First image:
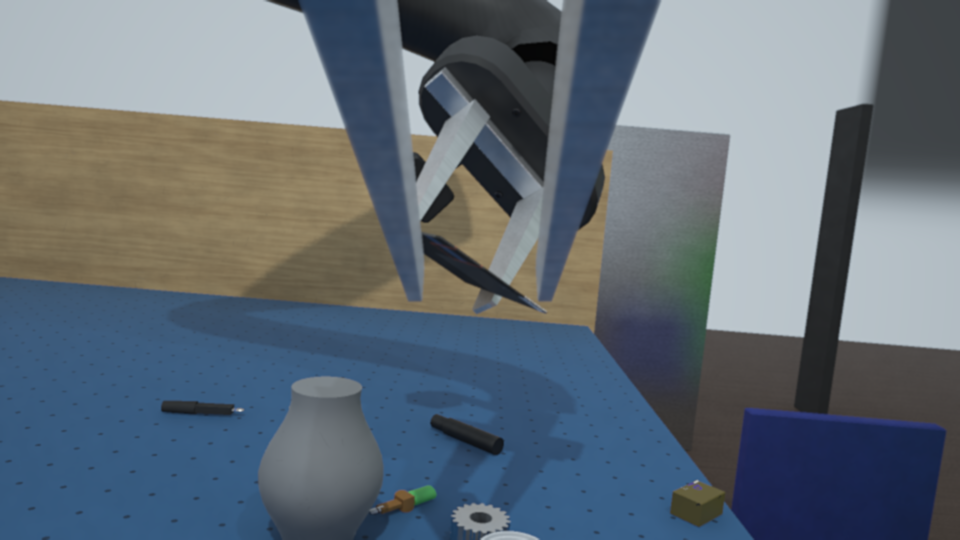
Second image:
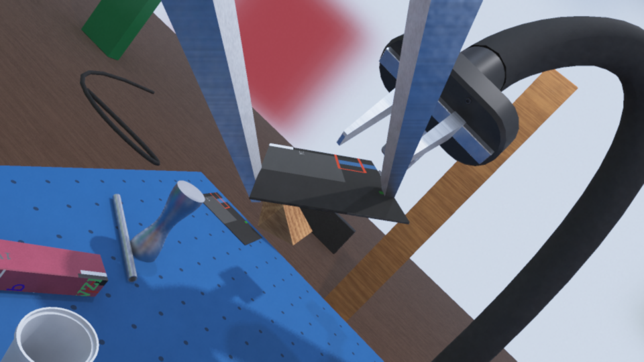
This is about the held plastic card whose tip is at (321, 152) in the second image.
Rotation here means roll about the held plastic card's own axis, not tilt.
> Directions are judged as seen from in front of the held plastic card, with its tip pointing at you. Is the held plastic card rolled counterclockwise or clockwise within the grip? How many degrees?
10.4° counterclockwise
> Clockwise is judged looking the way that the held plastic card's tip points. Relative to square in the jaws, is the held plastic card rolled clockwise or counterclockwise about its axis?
clockwise
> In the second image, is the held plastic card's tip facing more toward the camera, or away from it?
away
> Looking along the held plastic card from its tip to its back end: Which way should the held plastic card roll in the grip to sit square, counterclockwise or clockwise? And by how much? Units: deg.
10.4° clockwise
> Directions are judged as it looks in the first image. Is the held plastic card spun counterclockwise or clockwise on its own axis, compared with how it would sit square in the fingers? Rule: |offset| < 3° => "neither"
counterclockwise
